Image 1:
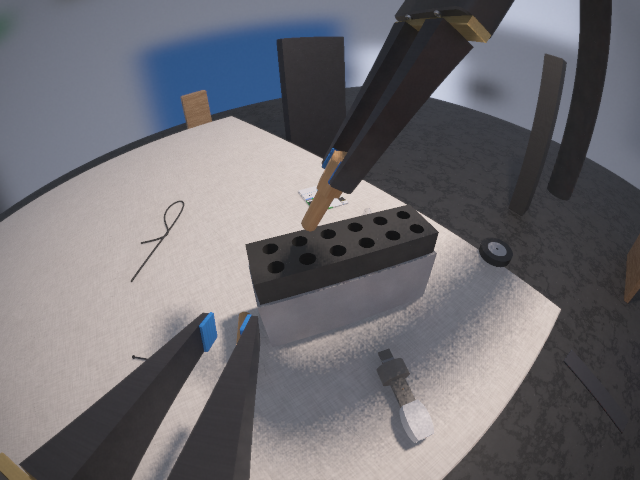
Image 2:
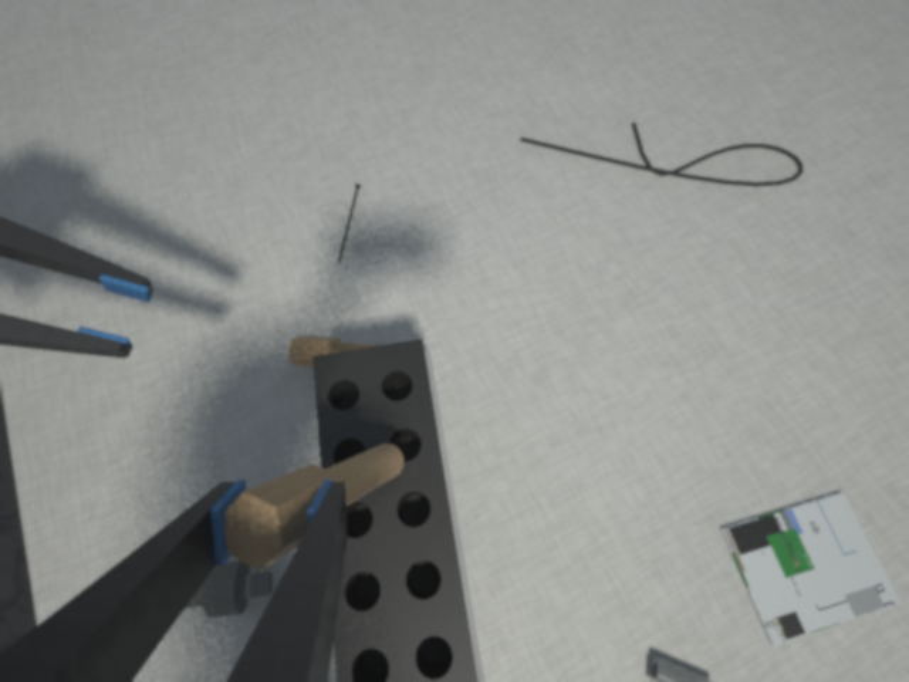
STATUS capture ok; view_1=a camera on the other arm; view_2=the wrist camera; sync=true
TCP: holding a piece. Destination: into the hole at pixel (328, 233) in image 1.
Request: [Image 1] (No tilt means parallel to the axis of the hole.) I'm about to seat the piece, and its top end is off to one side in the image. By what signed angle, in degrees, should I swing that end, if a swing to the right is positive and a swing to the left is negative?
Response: -22°

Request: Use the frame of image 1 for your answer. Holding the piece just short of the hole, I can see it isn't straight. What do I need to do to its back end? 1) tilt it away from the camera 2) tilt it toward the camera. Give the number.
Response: 1

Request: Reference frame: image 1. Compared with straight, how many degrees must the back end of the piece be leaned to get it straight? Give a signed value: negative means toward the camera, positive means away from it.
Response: +18°

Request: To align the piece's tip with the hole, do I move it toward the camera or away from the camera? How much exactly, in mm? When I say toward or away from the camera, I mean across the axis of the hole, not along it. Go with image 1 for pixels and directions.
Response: away, 9.8 mm

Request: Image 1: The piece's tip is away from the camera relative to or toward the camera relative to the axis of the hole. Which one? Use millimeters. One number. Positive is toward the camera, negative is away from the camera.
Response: 9.8
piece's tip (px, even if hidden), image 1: (308, 225)
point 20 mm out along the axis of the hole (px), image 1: (327, 214)
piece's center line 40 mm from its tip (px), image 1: (327, 191)
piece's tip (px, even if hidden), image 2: (389, 460)
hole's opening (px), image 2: (413, 509)
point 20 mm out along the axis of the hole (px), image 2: (409, 507)
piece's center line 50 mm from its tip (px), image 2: (304, 504)
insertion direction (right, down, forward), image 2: [0.00, 0.35, 0.94]
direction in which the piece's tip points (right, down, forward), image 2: [0.33, -0.01, 0.94]
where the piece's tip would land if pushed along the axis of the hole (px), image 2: (395, 465)
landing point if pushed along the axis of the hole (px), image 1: (310, 242)
